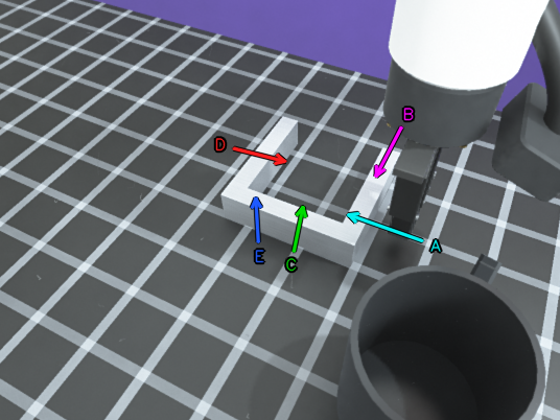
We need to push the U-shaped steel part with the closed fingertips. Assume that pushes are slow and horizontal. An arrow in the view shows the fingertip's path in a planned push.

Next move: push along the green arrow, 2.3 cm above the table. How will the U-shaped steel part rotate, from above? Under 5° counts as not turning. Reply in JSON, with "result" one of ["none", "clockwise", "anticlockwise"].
{"result": "none"}
